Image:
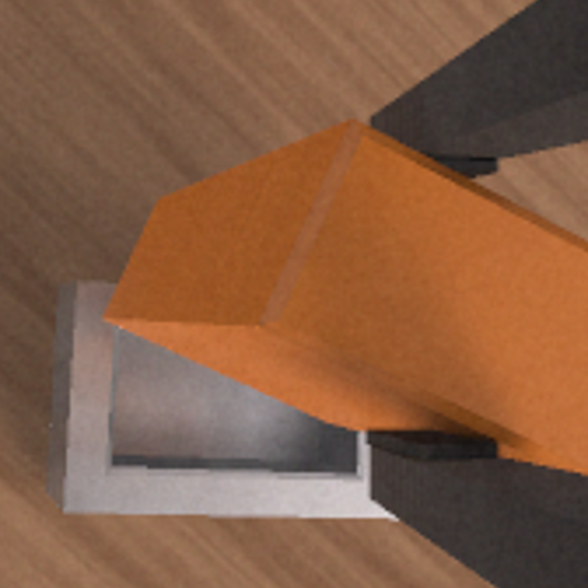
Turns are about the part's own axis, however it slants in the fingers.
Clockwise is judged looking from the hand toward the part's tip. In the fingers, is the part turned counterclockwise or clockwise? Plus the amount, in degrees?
Clockwise, 25°

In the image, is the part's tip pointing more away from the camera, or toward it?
Away
